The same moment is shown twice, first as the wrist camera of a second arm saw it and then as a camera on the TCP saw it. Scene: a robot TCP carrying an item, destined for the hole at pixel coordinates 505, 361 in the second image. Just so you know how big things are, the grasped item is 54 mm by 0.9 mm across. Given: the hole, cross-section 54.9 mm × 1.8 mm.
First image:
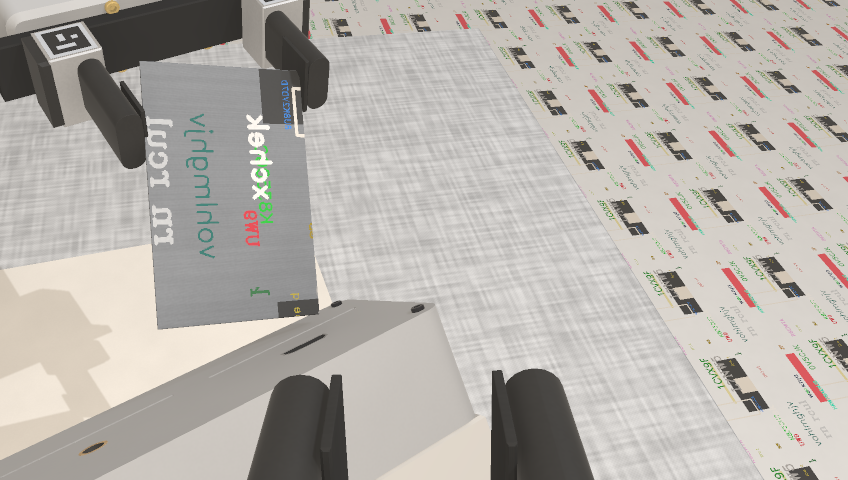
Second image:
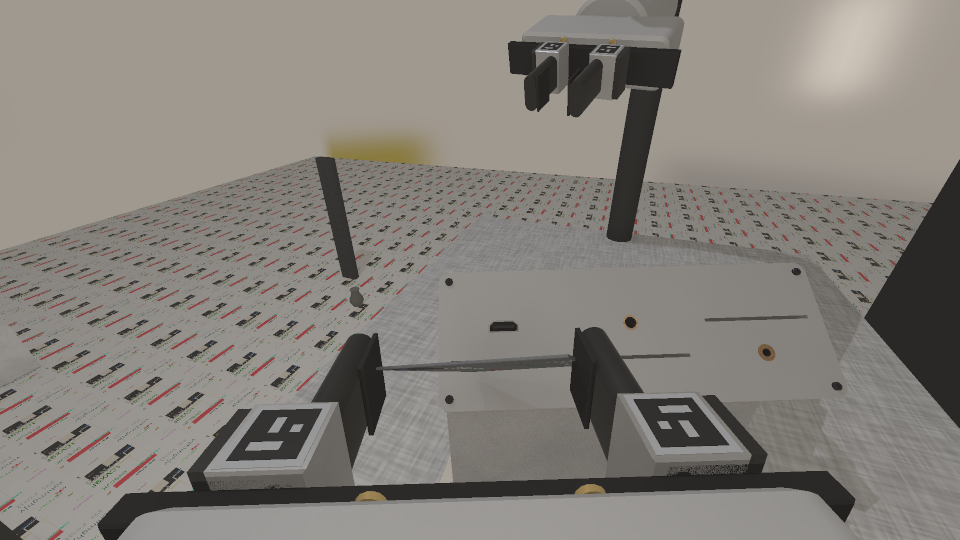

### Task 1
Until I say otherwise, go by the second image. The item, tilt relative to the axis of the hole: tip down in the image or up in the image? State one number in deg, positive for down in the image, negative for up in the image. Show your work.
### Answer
Tip at [528, 367]
50 mm back along its center line: [499, 365]
If it were straight, that would be at [546, 352]
The difference has a component of 12.0 px down in the image
At about 2.94 px/mm, that's 12.0 / 2.94 = 4.1 mm
Its rear end leans asin(4.1 / 50) = 5° that way, so its tip points up in the image
Final answer: -5
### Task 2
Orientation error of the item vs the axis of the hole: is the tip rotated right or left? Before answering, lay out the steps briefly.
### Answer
Tip at [528, 367]
50 mm back along its center line: [499, 365]
If it were straight, that would be at [546, 352]
The difference has a component of 45.9 px left
At about 2.87 px/mm, that's 45.9 / 2.87 = 16.0 mm
Its rear end leans asin(16.0 / 50) = 19° that way, so its tip points right
Final answer: right
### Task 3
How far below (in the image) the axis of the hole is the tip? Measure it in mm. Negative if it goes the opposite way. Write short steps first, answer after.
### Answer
Tip at [528, 367], hole at [505, 361]
Gap along the axis ≈ 11.1 mm
Pushed straight in, it lands at [525, 370]
Its miss has a component of 9.0 px down in the image
Scale that way ≈ 2.04 px/mm
Offset = 9.0 / 2.04 = 4.4 mm
Final answer: 4.4
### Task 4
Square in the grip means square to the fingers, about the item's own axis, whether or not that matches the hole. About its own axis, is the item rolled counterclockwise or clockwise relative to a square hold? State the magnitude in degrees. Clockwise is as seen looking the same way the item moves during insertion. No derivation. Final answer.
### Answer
1° counterclockwise
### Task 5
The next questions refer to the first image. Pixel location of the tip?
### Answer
[242, 321]
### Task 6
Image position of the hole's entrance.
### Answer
[285, 341]
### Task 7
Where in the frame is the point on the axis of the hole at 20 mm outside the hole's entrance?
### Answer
[263, 285]
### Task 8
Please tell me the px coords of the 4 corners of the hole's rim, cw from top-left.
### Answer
[209, 376], [352, 308], [354, 308], [211, 377]
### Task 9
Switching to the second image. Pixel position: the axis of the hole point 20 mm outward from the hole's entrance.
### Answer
[508, 355]
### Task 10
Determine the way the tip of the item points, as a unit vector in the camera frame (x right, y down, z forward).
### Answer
[0.32, 0.26, 0.91]
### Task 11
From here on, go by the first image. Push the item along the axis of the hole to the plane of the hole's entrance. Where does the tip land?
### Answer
[254, 352]
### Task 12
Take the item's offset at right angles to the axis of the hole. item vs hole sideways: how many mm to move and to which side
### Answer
10.6 mm, right
